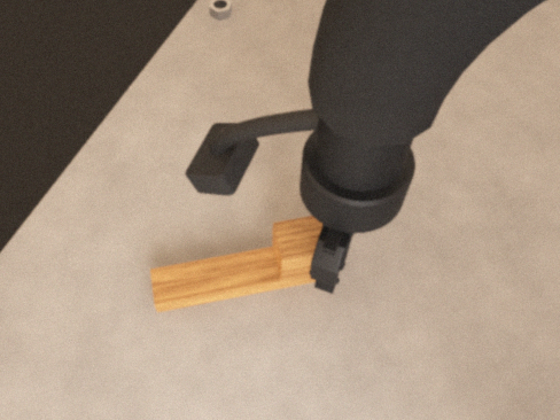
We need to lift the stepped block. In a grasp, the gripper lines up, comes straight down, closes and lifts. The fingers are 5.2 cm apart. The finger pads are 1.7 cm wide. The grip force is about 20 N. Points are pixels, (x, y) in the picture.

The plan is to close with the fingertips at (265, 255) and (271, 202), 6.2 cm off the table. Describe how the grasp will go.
The fingers miss it, and close on air.
